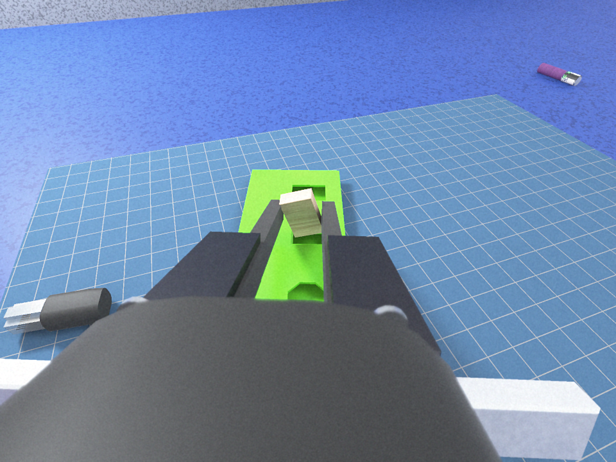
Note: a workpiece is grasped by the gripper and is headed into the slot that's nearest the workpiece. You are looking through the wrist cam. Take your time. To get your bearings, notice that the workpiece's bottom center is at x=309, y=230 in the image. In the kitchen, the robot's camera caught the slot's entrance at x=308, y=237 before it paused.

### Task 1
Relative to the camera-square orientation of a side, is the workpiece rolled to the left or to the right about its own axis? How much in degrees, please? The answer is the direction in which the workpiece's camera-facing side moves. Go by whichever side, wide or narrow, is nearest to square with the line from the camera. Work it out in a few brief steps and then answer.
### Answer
Across its bottom, its midline runs from x=295, y=232 to x=323, y=227
Square to the camera, that would run from x=295, y=235 to x=323, y=224
So it's rolled about 18° to the left
Answer: left, 18°

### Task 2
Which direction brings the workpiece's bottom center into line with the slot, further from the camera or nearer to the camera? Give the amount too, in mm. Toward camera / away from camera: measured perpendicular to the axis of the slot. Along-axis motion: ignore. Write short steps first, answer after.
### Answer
Bottom at x=309, y=230, slot at x=308, y=237
Gap along the axis ≈ 4.9 mm
Pushed straight in, it lands at x=309, y=236
Its miss has a component of 1.2 px further from the camera
Scale that way ≈ 1.32 px/mm
Offset = 1.2 / 1.32 = 0.9 mm
Answer: nearer, 0.9 mm

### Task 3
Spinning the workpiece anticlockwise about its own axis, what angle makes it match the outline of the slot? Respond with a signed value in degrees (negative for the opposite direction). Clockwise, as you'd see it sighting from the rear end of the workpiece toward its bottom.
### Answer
2

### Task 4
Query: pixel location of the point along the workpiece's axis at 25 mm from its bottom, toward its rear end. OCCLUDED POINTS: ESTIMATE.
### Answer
x=295, y=196

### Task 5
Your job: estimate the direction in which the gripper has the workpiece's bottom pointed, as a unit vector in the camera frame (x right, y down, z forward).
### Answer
[0.28, 0.65, 0.70]

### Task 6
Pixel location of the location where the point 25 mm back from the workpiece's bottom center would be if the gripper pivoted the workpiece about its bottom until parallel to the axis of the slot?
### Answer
x=310, y=194
